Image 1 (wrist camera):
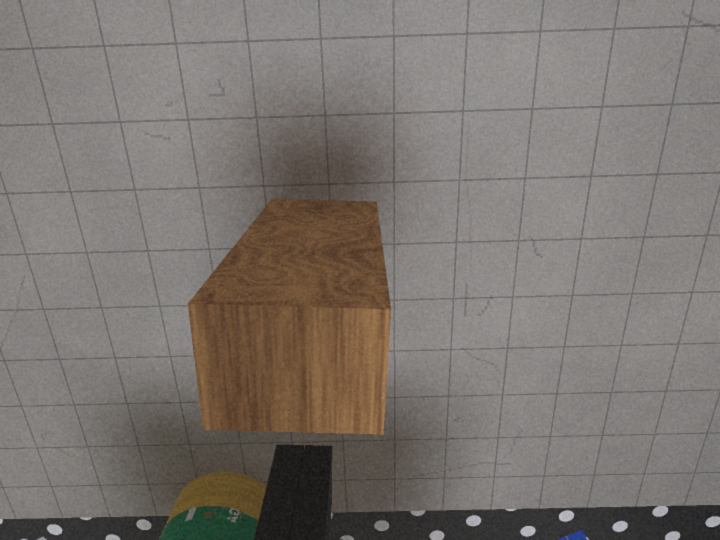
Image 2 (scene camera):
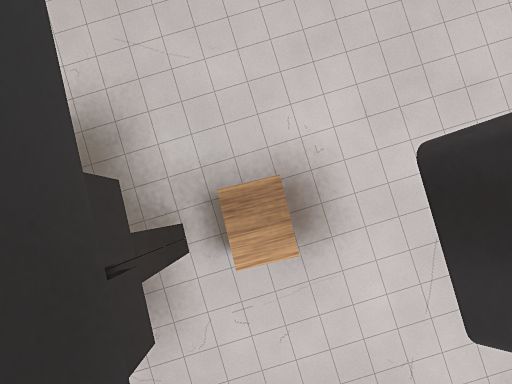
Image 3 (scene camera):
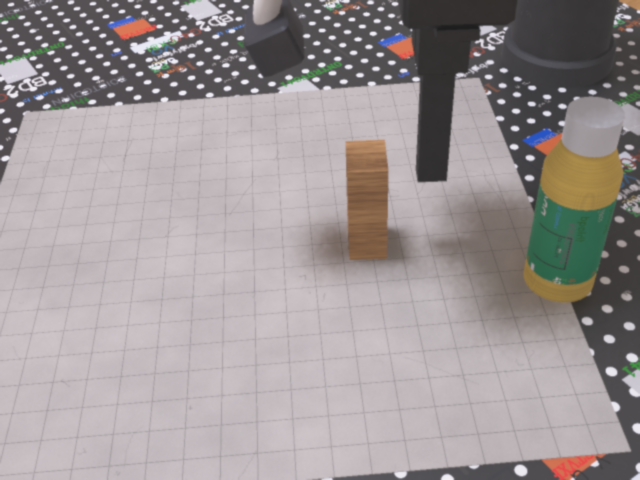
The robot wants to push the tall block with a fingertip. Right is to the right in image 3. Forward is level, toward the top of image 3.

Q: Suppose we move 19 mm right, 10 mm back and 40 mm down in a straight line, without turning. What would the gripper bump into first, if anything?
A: Nothing
